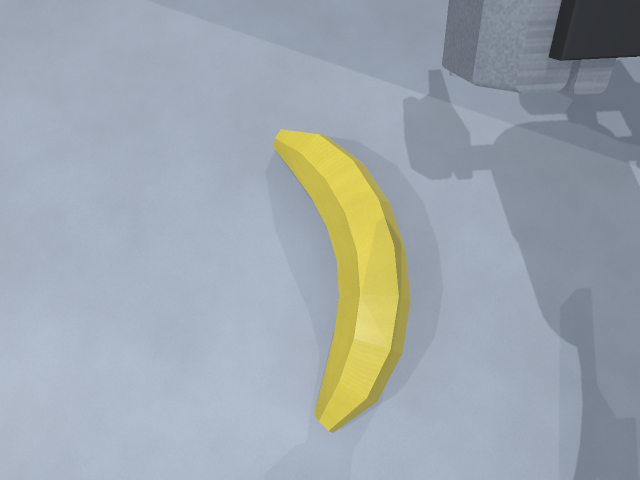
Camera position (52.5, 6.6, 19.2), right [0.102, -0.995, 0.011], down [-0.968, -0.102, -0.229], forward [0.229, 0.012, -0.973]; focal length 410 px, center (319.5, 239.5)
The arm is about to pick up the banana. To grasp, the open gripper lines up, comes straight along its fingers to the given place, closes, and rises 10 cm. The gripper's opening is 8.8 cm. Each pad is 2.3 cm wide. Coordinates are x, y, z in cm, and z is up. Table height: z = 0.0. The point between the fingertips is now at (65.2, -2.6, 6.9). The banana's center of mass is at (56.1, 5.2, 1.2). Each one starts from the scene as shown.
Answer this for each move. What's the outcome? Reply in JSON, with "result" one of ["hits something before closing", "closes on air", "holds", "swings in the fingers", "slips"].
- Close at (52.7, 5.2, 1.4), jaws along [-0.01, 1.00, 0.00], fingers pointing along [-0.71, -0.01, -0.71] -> {"result": "holds"}
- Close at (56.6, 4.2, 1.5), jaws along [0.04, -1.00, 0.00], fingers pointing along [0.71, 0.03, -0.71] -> {"result": "holds"}
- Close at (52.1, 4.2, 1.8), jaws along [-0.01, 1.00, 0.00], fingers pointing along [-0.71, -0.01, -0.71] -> {"result": "holds"}
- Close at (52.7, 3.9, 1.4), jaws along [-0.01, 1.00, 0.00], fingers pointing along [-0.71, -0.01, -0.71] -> {"result": "holds"}
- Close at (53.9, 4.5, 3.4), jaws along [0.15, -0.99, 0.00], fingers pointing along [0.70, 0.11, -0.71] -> {"result": "slips"}
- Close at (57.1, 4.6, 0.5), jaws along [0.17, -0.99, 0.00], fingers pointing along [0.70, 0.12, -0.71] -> {"result": "hits something before closing"}
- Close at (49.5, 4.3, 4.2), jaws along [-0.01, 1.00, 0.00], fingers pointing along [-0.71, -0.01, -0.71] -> {"result": "closes on air"}
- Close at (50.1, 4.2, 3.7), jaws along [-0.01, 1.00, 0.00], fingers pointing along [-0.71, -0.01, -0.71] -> {"result": "closes on air"}
